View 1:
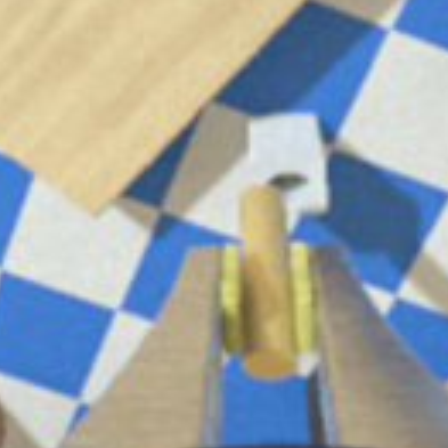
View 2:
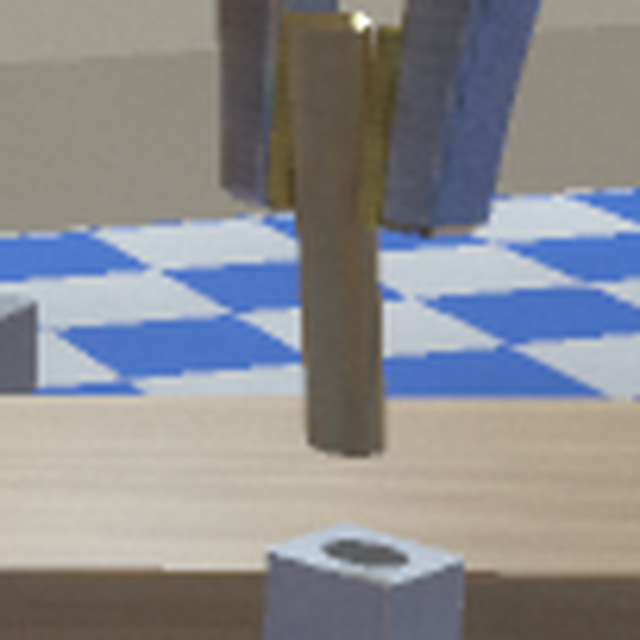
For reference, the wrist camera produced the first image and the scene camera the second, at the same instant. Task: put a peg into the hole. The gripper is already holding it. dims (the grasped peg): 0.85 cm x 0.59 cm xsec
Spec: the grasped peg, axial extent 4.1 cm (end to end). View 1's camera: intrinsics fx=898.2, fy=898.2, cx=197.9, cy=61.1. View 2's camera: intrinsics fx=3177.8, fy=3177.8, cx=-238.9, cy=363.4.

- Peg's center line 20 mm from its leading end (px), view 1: (266, 268)
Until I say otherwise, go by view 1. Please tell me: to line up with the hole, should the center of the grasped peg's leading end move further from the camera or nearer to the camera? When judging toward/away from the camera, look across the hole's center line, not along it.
Further
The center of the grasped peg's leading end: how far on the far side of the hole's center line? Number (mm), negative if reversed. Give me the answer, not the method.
-3
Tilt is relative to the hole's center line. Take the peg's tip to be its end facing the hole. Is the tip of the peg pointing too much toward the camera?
Yes
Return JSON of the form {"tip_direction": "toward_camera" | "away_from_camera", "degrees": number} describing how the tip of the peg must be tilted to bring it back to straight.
{"tip_direction": "away_from_camera", "degrees": 7}
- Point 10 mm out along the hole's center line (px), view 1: (290, 212)
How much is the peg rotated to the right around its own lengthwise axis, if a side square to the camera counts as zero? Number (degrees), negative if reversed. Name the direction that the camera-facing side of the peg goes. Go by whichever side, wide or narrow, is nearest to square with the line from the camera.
0
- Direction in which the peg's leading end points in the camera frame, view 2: [0.10, 0.94, 0.34]
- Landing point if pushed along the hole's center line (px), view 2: (342, 534)
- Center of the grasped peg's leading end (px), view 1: (262, 197)
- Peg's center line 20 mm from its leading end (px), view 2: (337, 243)
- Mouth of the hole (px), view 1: (288, 187)
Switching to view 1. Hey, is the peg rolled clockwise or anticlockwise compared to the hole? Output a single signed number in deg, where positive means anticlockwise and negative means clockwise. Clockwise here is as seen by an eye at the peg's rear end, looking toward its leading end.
0
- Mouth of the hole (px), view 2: (365, 553)
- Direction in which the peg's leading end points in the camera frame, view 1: [0.03, -0.46, 0.89]
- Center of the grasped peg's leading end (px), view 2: (346, 443)
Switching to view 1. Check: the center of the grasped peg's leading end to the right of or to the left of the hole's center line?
Left
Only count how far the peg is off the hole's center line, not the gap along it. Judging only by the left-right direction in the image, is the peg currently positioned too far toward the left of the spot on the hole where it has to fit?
Yes
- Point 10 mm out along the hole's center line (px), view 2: (369, 451)
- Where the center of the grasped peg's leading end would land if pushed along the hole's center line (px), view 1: (261, 174)
